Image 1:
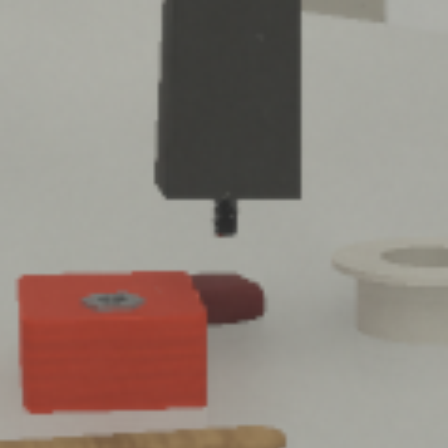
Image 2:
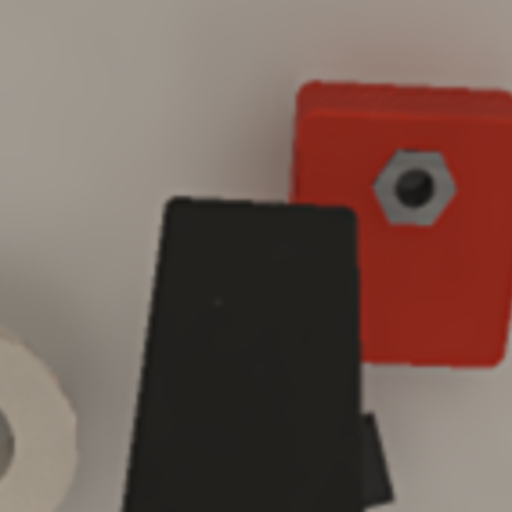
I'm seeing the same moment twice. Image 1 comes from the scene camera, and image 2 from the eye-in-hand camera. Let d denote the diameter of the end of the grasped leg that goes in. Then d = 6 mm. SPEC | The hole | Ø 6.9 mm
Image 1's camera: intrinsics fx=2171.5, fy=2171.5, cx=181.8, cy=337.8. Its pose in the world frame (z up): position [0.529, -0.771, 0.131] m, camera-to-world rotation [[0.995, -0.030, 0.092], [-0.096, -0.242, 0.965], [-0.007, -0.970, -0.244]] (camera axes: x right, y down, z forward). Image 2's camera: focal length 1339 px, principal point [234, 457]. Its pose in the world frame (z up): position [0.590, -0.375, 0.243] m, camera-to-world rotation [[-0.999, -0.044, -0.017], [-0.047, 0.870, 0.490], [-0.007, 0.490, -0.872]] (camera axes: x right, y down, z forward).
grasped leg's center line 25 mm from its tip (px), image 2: [254, 333]
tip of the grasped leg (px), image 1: [225, 234]
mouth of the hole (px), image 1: [112, 299]
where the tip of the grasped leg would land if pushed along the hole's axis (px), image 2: [257, 241]

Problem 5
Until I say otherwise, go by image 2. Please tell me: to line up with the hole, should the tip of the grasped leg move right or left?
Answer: right

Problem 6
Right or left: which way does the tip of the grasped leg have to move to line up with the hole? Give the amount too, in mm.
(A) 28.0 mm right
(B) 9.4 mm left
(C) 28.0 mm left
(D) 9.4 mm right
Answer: A
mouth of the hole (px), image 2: [414, 188]
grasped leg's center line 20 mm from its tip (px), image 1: [227, 146]
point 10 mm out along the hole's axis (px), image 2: [421, 208]

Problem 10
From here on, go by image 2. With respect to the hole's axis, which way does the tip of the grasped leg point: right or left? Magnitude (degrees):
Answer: 2° right

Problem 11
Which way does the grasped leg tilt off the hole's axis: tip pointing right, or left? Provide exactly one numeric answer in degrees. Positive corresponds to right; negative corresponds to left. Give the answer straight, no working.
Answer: 2
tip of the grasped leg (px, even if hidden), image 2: [257, 265]
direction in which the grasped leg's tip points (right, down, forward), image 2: [0.04, -0.52, 0.85]
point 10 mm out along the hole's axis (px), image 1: [111, 254]

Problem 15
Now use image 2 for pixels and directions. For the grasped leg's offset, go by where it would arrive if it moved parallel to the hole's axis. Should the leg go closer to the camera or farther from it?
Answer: Closer

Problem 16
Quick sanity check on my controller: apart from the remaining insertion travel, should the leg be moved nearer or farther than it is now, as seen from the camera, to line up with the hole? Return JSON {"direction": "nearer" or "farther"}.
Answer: {"direction": "nearer"}
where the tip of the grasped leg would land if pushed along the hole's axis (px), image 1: [225, 285]
